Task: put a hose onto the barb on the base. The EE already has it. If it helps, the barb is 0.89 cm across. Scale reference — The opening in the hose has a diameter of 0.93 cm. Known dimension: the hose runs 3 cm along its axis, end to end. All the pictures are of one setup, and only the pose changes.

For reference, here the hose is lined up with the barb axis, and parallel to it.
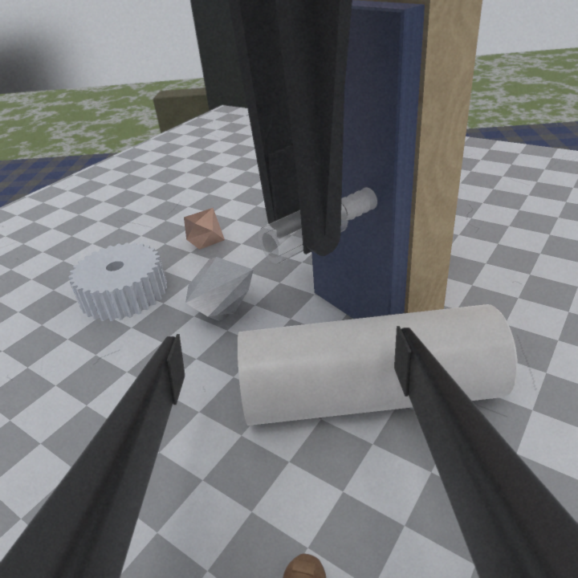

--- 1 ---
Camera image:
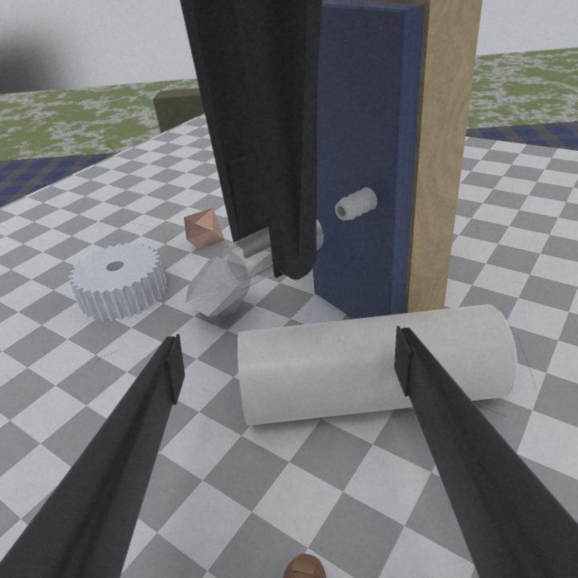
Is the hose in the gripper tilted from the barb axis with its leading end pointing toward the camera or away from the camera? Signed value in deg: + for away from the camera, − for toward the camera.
7

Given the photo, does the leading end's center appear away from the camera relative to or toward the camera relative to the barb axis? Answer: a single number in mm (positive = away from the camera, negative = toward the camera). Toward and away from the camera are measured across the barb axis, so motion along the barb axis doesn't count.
-13.5
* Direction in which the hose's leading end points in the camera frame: [0.72, -0.41, 0.56]
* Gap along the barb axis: 25.0 mm

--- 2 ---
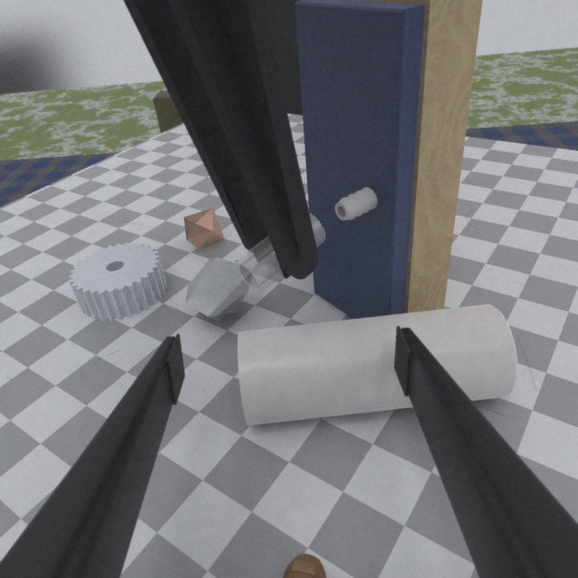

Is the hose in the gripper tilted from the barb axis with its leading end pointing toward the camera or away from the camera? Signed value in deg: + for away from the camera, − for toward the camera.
-5

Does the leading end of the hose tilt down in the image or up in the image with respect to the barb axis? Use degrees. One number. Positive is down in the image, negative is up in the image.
-12

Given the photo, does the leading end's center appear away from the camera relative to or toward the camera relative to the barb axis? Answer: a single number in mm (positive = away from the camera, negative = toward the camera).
-1.9
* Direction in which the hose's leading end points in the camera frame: [0.72, -0.60, 0.35]
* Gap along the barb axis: 15.5 mm

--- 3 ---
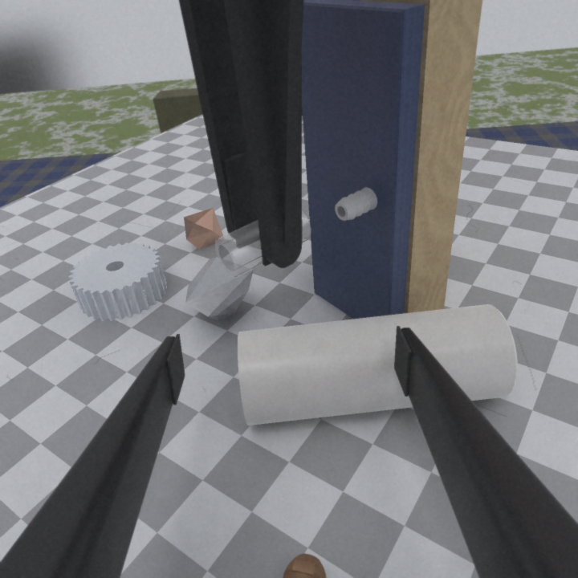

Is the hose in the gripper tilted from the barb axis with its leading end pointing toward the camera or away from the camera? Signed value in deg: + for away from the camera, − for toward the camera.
-2

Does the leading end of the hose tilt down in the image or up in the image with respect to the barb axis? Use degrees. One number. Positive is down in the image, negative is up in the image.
-1

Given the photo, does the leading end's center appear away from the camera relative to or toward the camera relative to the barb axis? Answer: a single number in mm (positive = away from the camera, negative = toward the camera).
-2.2

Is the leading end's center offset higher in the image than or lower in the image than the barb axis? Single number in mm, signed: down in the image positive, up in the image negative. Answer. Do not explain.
-3.0
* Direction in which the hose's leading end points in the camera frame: [0.79, -0.43, 0.42]
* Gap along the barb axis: 20.0 mm

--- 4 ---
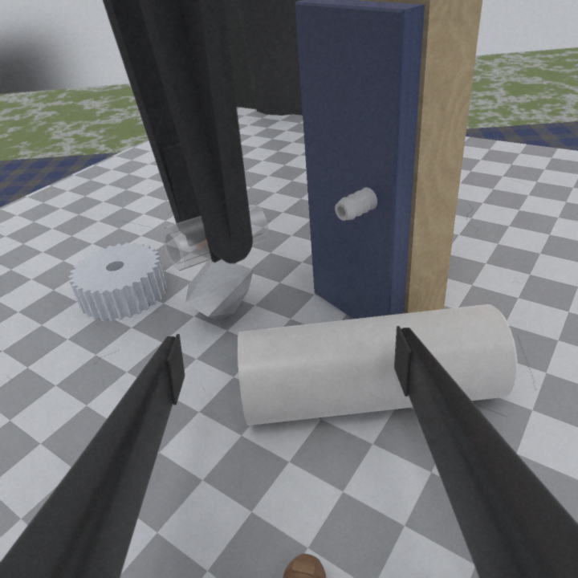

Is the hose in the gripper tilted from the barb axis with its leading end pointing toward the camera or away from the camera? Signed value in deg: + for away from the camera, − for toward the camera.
3

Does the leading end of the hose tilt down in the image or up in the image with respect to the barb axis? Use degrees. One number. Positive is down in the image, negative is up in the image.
4

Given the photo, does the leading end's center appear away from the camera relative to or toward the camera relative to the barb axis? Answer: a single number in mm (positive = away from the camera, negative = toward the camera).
-5.4

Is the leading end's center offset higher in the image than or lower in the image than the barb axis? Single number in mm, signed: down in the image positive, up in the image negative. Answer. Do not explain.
-9.3
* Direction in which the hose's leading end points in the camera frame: [0.79, -0.34, 0.51]
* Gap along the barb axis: 36.7 mm

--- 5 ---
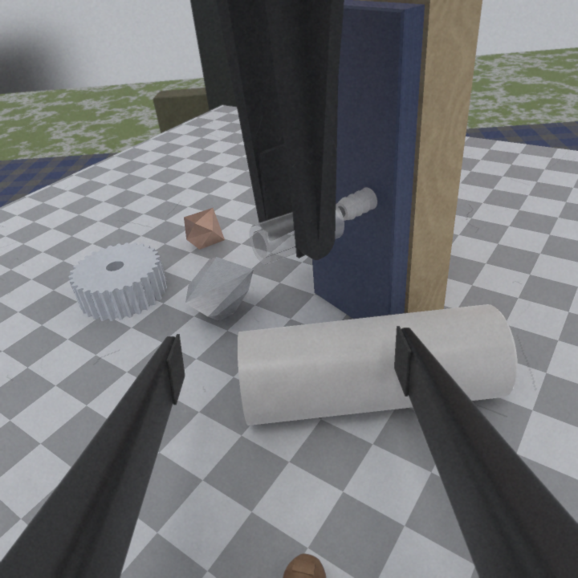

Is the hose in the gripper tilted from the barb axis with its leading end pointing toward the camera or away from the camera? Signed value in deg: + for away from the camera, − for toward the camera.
-2

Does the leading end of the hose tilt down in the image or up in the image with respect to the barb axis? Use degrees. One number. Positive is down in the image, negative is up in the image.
5

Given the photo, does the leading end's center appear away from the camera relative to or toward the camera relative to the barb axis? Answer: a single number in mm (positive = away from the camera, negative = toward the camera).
-5.3
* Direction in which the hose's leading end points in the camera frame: [0.84, -0.33, 0.44]
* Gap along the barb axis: 8.7 mm

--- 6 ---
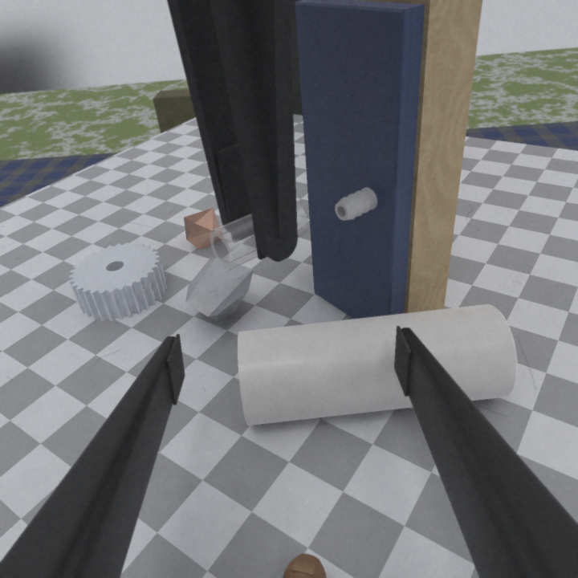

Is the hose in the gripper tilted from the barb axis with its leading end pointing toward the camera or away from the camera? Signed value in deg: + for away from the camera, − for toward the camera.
0

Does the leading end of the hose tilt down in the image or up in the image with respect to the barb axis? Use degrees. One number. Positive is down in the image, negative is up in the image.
0

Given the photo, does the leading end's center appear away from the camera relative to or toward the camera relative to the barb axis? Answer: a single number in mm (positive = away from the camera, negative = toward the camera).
-4.7

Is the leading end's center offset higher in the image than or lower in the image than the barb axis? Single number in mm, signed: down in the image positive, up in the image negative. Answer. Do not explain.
-5.3
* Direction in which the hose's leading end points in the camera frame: [0.79, -0.41, 0.46]
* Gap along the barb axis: 21.7 mm

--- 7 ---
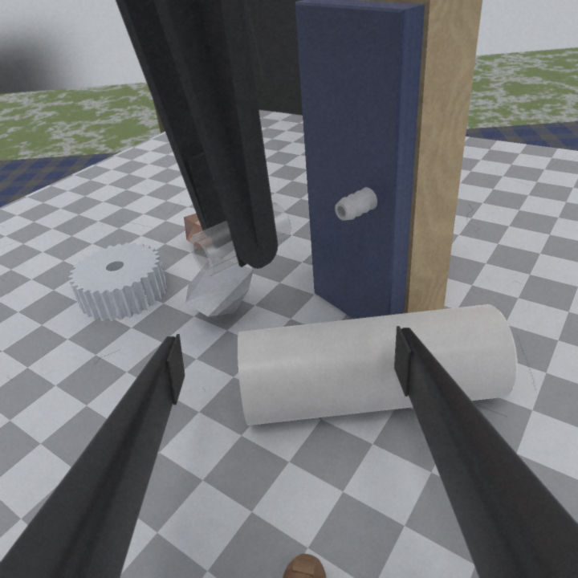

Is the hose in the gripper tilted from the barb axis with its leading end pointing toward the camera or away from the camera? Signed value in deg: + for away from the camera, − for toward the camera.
0

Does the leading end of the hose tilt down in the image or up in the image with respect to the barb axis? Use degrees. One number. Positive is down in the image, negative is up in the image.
0

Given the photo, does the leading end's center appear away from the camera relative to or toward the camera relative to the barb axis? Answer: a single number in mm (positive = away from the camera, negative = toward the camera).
-5.2

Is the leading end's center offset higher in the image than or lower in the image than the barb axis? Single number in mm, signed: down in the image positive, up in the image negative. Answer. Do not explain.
-6.3
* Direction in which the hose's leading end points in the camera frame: [0.79, -0.41, 0.46]
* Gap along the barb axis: 28.8 mm
